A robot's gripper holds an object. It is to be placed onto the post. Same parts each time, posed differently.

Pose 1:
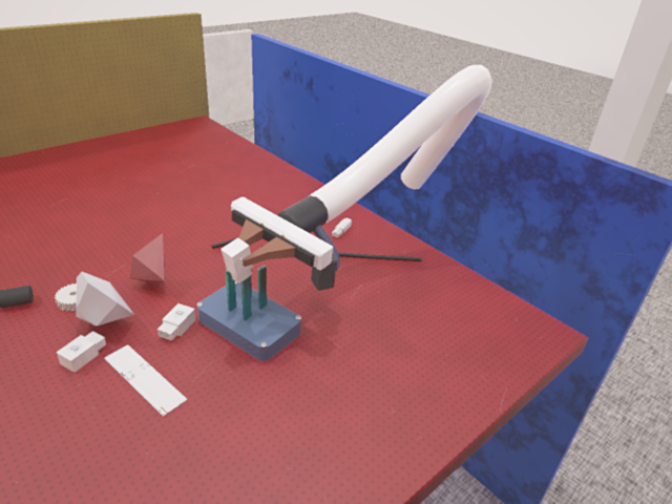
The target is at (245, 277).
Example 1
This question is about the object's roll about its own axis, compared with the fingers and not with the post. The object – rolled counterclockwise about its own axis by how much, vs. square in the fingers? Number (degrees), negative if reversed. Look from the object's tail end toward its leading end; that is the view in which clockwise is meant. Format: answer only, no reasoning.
-6
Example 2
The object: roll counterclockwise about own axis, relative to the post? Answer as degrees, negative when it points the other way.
-7
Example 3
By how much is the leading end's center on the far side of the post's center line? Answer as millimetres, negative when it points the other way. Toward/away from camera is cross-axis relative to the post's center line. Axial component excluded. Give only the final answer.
-2.8
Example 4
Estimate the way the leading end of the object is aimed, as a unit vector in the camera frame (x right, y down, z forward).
[0.05, 0.72, 0.70]
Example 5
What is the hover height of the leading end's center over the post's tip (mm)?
3.9 mm

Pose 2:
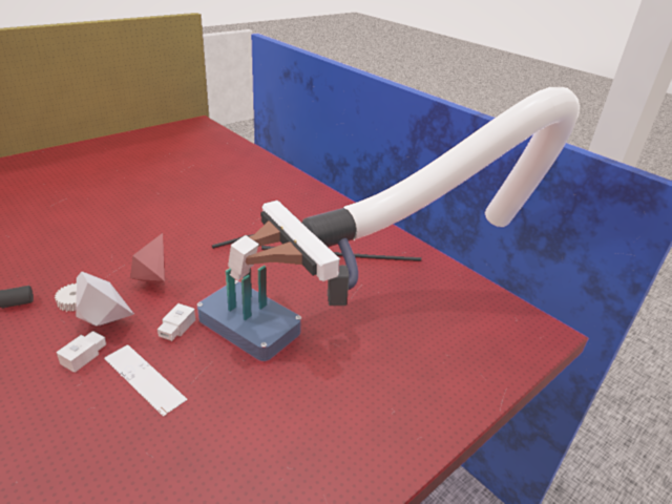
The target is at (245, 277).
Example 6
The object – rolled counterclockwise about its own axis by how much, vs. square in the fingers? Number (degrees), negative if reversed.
+25
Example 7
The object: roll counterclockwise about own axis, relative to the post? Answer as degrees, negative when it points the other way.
+4
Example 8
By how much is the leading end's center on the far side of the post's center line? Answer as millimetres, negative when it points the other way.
-0.7
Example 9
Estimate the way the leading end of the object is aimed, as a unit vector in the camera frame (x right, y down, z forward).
[-0.24, 0.71, 0.66]
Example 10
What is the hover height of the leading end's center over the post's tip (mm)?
6.5 mm

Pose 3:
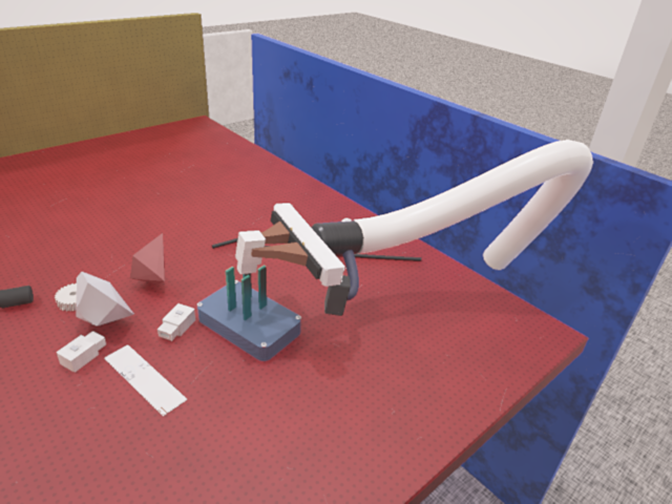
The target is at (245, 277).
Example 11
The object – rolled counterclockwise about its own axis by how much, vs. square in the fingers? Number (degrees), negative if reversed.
0
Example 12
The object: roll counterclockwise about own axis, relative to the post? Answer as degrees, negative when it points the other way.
-24
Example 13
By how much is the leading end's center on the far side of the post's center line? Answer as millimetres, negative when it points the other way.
-3.9
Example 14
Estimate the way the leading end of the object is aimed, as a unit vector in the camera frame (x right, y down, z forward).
[-0.22, 0.84, 0.50]
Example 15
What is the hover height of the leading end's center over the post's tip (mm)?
13.1 mm

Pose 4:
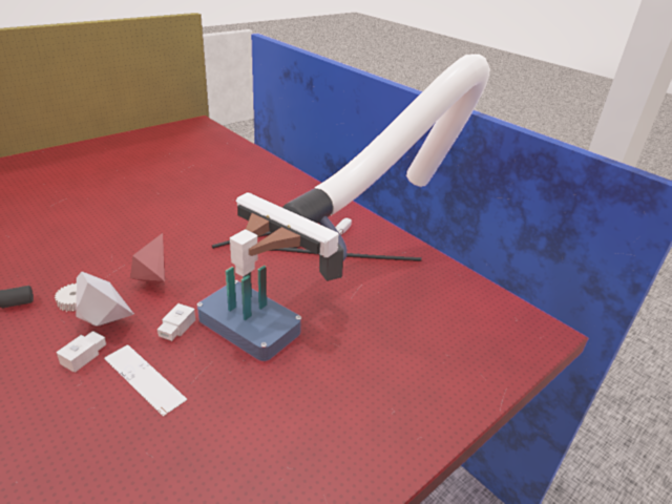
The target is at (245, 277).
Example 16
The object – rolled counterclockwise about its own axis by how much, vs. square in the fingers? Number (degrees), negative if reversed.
0
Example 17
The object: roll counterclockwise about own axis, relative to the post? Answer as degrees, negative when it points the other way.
0
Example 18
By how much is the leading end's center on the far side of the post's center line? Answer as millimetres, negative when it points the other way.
0.0
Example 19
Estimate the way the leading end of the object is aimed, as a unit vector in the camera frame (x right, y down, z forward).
[-0.06, 0.83, 0.56]
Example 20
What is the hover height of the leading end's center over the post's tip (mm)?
10.0 mm

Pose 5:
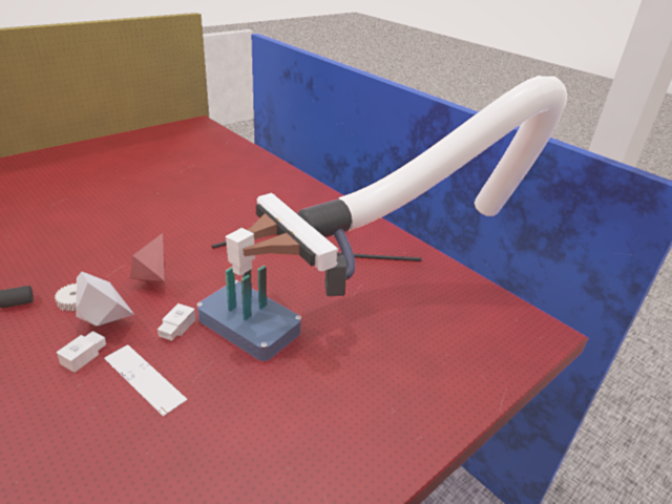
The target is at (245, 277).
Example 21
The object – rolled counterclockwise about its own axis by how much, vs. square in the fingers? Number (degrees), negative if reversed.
+17
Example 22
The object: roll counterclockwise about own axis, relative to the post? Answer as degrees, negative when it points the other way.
-1
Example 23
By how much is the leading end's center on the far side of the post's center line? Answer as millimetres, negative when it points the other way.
-3.0
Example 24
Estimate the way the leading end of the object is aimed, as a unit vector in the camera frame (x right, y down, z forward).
[-0.03, 0.84, 0.54]
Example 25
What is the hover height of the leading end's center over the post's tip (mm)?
13.5 mm

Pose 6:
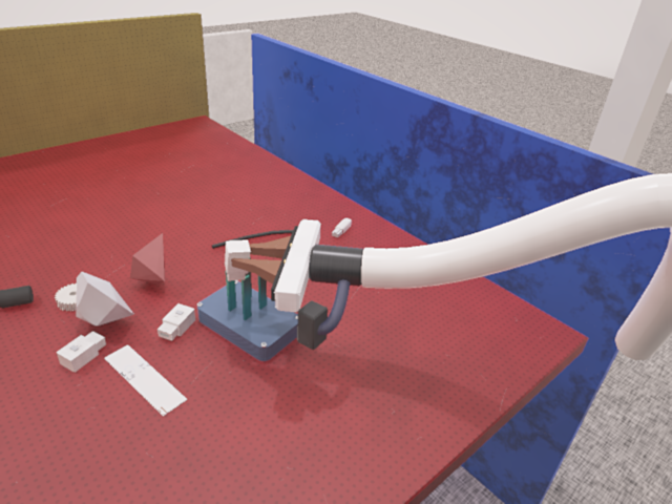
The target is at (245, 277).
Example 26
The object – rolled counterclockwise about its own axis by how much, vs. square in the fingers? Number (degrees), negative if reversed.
+25
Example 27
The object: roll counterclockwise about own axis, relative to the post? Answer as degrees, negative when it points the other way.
-36
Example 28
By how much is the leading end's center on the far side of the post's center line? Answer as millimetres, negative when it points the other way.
-2.4
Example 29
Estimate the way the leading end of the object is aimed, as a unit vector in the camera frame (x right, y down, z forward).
[-0.18, 0.75, 0.63]
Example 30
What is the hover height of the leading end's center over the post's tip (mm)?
3.6 mm

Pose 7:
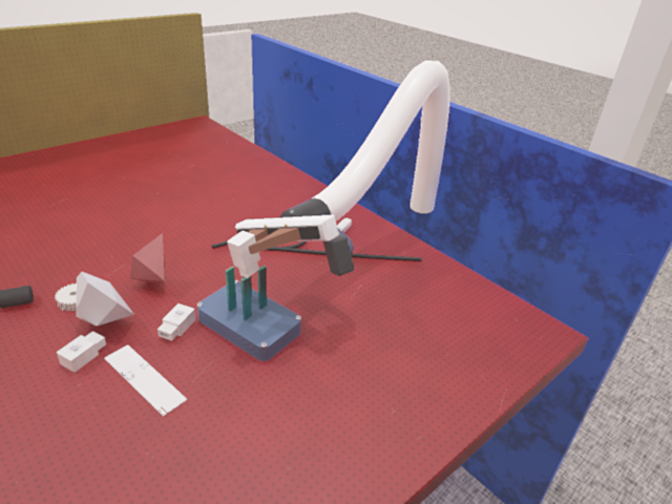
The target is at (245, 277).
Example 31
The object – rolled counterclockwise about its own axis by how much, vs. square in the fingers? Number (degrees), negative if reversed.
-7
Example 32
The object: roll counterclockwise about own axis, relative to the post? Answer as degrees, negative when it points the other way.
-1
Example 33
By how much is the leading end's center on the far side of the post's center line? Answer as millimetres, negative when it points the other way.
-6.0
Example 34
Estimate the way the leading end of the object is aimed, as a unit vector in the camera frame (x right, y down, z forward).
[0.13, 0.82, 0.56]
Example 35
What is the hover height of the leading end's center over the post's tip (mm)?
12.1 mm
